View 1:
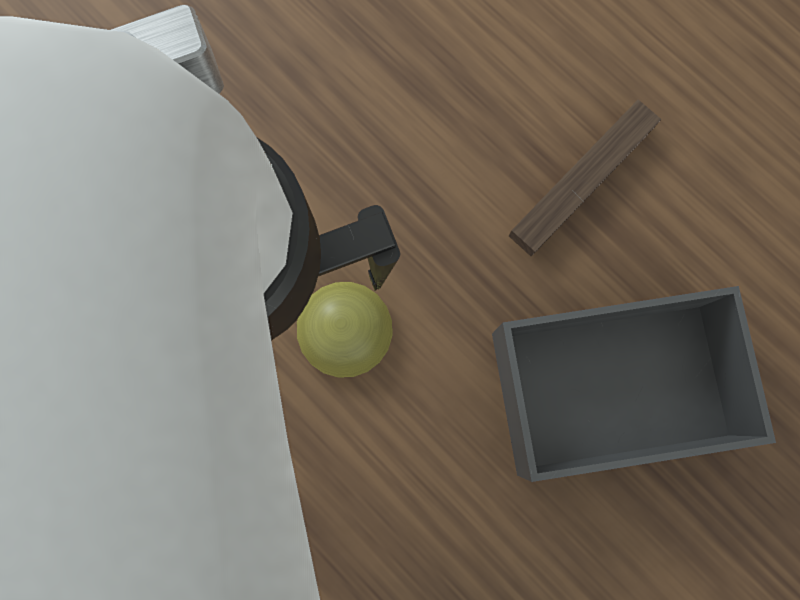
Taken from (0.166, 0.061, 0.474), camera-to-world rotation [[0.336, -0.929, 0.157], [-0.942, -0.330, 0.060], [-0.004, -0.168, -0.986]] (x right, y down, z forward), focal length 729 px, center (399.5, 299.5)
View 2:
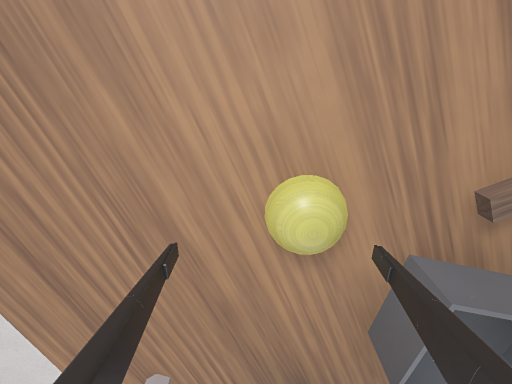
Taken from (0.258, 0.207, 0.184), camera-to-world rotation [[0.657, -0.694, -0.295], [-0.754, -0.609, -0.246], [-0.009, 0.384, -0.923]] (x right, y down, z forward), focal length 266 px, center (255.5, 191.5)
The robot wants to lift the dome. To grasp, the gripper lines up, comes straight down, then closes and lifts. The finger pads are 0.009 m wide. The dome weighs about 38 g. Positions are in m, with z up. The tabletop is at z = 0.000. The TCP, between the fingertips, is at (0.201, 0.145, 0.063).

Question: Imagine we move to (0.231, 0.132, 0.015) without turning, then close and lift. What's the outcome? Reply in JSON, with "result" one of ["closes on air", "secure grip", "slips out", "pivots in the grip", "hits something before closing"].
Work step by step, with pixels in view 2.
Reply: Open fingertips: (238, 190) and (391, 192)
Their height above the table: 0.015 m
Way in: clear.
The fingers overlap it by 0.009 m from their tips.
They meet a corner or a slope.
That's too steep for friction to hold.
Answer: {"result": "slips out"}

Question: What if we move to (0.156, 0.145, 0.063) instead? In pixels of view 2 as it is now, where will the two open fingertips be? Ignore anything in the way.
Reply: (134, 297) and (312, 299)

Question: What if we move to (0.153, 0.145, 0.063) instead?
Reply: (132, 299) and (309, 302)
